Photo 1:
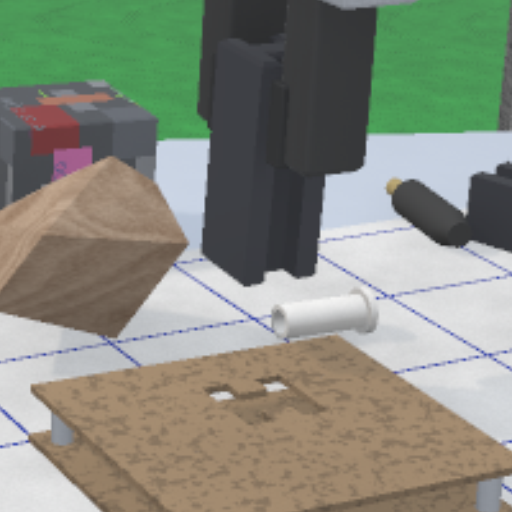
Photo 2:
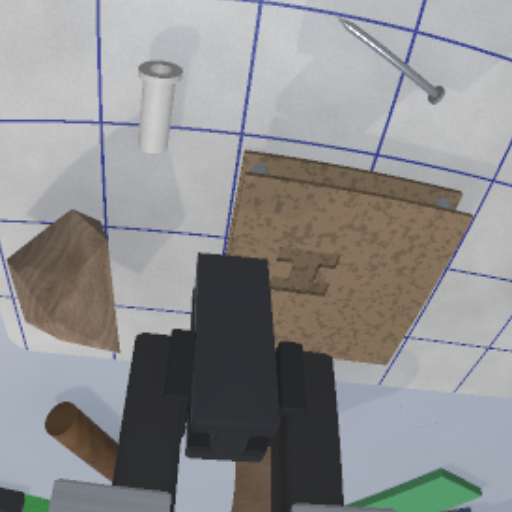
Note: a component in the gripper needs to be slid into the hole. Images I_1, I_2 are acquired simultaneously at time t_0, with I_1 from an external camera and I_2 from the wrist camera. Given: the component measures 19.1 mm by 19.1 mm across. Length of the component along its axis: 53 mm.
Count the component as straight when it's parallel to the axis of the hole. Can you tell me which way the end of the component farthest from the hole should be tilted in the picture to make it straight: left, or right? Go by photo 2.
Left
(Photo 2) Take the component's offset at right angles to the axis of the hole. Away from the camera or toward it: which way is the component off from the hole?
toward
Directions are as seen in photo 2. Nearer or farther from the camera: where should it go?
farther
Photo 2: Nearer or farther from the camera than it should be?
nearer
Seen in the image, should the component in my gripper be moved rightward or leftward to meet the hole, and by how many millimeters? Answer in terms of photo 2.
Rightward, 23 mm
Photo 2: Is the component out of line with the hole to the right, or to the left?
left
